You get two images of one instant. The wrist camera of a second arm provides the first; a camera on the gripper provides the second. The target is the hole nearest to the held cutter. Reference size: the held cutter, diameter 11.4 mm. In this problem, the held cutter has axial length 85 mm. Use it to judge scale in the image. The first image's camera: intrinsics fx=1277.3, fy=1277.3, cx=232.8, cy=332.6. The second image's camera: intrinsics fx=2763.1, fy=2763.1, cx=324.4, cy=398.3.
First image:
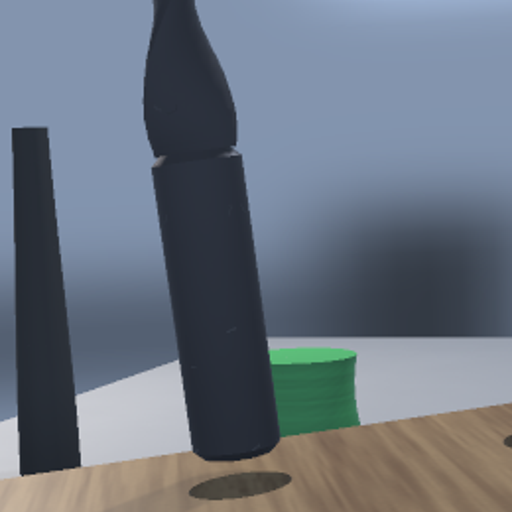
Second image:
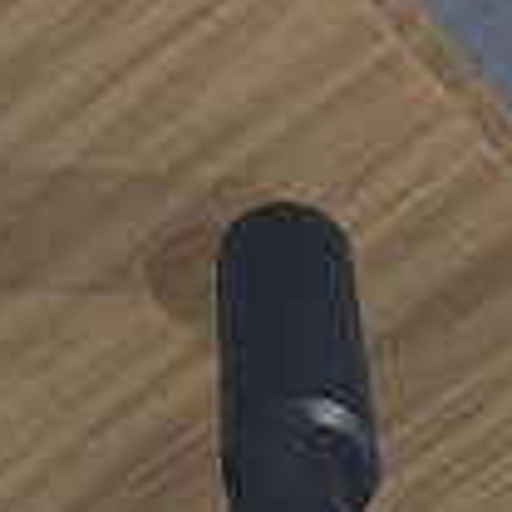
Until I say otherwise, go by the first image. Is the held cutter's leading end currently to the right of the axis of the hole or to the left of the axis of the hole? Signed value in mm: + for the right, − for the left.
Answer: 0.3

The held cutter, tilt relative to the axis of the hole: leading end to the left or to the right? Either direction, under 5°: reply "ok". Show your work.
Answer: Leading end at [237, 453]
50 mm back along its center line: [181, 58]
If it were straight, that would be at [181, 58]
The difference has a component of 0.0 px to the left
At about 8.12 px/mm, that's 0.0 / 8.12 = 0.0 mm
Its back end leans asin(0.0 / 50) = 0° that way
So: ok

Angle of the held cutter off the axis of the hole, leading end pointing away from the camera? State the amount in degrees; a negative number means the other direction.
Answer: 0

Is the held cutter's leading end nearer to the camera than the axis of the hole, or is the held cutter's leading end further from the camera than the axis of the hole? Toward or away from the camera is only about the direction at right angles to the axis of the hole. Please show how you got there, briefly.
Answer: The first image: leading end at [237, 453], hole at [240, 485]
The second image: leading end at [284, 260], hole at [217, 290]
Let g be the gap along the axis, d the offset away from the first image's camera, and s the offset to the right in the first image
s ≈ 0.3 mm
In the first image it looks 4.1 mm out along the axis: 0.97 g + 0.23 d = 4.1
In the second image it looks 5.6 mm across the axis (right is positive): 0.81 d + 0.59 s = 5.6
Solving: g = 2.6 mm, d = 6.7 mm
So: further
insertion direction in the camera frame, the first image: [0.14, 0.98, 0.12]
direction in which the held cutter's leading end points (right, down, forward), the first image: [0.14, 0.98, 0.12]
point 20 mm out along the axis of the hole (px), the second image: [220, 395]
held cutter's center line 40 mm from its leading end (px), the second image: [302, 487]
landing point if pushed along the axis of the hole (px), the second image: [283, 248]
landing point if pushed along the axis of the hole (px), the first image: [240, 472]

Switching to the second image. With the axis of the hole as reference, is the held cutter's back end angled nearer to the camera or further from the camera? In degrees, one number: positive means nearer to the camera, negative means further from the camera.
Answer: 0

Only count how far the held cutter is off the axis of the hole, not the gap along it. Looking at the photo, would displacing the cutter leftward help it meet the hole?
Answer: Yes
